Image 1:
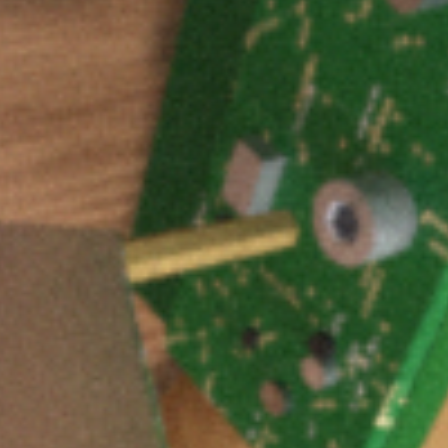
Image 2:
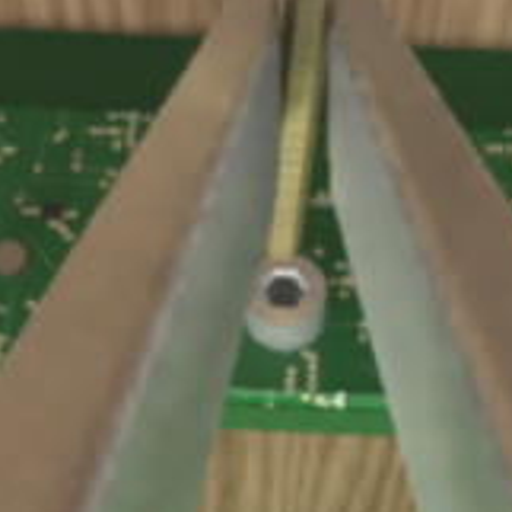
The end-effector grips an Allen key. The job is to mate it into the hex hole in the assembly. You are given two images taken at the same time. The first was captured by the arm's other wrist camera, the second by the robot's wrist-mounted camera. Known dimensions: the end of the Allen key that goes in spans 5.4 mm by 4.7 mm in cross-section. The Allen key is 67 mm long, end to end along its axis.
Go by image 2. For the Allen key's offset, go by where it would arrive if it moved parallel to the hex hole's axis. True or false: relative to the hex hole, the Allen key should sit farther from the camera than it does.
False

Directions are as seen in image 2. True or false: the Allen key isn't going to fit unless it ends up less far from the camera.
True

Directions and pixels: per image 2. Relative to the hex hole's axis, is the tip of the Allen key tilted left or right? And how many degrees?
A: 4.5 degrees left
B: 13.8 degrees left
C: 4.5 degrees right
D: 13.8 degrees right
A

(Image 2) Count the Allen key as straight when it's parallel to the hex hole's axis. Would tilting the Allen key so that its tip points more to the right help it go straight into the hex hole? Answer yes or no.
yes

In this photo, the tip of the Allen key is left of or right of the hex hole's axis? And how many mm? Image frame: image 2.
left, 0.4 mm

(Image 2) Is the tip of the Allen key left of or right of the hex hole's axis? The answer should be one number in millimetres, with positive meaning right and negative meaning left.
-0.4

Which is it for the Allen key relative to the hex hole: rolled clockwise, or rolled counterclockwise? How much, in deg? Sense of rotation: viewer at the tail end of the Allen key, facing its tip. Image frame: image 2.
counterclockwise, 3.2 degrees

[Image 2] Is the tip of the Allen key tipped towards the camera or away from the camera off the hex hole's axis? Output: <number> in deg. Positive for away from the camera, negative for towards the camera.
0.4
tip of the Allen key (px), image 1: (286, 227)
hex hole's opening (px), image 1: (342, 223)
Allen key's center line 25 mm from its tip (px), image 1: (137, 259)
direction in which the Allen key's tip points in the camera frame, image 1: [0.86, -0.18, 0.49]
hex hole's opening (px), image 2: (284, 289)
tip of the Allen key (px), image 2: (279, 245)
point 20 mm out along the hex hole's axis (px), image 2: (281, 214)
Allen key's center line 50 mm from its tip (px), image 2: (308, 7)
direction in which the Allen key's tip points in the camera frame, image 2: [-0.10, 0.68, 0.72]
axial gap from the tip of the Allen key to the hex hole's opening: 7.3 mm
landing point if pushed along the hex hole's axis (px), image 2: (280, 270)
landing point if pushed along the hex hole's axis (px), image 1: (327, 215)

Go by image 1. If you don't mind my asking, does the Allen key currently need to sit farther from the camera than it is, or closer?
closer
